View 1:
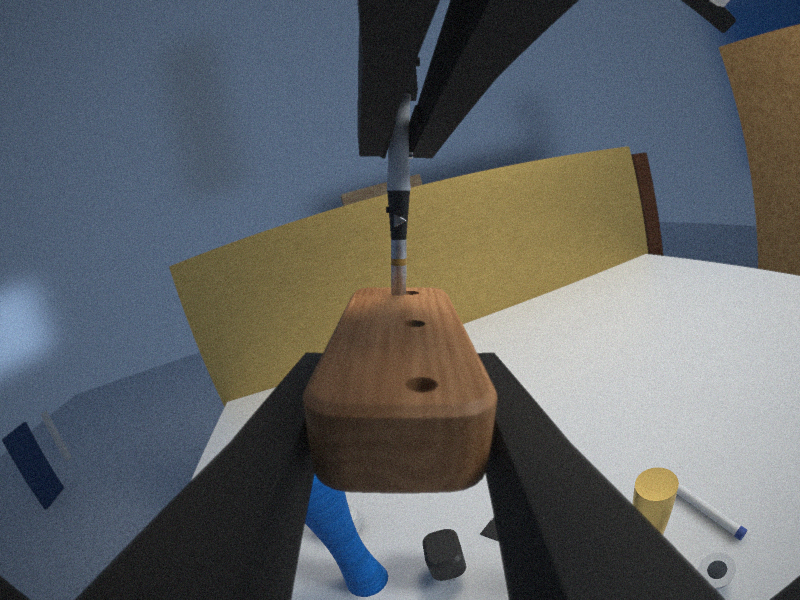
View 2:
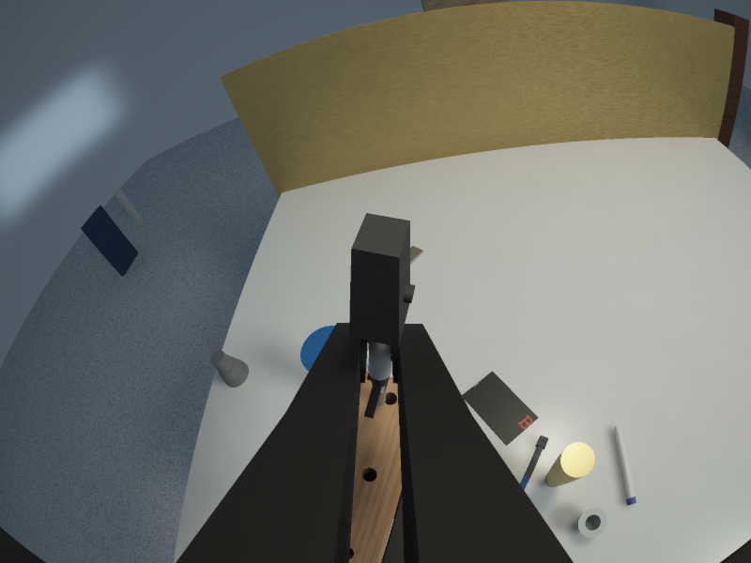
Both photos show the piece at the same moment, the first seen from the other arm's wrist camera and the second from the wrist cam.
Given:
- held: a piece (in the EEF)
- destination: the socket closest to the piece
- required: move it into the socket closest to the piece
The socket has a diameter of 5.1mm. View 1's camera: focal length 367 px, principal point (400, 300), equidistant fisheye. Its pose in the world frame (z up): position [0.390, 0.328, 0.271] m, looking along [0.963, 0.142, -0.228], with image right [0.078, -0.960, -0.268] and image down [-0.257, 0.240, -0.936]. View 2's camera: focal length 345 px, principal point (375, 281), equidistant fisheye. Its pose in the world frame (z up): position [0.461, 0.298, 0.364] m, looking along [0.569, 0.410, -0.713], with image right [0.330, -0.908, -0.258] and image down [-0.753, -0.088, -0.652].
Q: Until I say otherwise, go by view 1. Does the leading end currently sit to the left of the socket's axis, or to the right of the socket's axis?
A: Left
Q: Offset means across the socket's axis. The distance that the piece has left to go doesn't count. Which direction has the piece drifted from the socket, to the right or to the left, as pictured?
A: It has drifted to the left.
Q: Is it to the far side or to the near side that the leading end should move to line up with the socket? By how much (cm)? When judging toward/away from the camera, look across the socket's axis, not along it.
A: Far side, 0.2 cm
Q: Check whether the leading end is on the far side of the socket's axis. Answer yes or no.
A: No
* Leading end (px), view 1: (398, 293)
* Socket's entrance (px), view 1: (410, 292)
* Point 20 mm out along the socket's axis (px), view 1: (411, 227)
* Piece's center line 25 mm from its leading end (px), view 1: (398, 210)
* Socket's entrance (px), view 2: (390, 398)
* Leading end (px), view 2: (379, 400)
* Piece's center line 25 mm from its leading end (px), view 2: (379, 376)
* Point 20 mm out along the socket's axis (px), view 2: (392, 379)
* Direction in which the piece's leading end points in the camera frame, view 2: [0.01, 0.60, 0.80]
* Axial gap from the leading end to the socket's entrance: 0.0 cm
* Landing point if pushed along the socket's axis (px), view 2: (379, 400)
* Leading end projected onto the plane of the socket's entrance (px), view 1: (398, 294)
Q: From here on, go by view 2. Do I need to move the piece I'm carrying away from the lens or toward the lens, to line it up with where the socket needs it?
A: I need to move it away from the lens.
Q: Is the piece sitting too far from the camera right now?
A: No
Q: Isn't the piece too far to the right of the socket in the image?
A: No
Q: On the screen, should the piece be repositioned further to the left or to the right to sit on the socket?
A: It should be repositioned further to the right.
